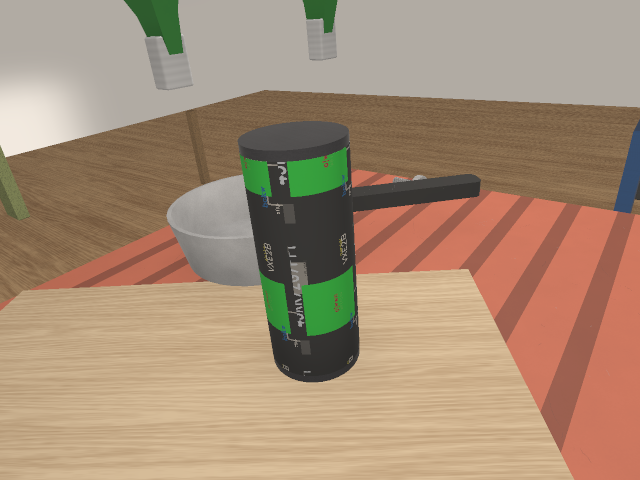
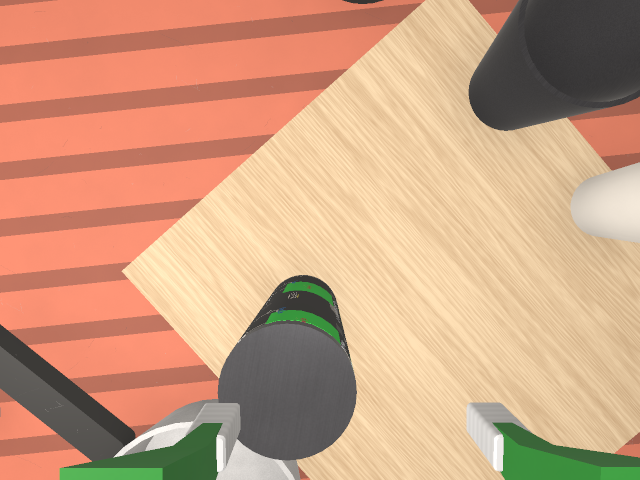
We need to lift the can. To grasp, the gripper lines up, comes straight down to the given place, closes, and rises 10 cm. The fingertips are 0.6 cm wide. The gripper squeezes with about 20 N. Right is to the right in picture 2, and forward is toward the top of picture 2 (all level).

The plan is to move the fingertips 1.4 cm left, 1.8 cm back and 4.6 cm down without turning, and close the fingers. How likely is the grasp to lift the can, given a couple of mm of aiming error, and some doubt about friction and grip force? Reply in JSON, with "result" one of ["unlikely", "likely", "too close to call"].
{"result": "too close to call"}

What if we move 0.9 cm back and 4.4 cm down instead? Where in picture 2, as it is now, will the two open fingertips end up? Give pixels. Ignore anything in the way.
(264, 380) and (420, 379)

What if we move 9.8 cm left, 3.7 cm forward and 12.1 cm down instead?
(128, 254) and (230, 254)

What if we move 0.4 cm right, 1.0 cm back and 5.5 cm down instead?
(278, 371) and (423, 370)

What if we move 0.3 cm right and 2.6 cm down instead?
(264, 377) and (442, 377)

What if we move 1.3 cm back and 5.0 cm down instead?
(267, 383) and (416, 383)

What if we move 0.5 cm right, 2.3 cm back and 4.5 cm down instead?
(276, 411) and (430, 411)

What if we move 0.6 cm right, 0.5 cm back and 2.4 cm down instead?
(271, 393) and (452, 393)
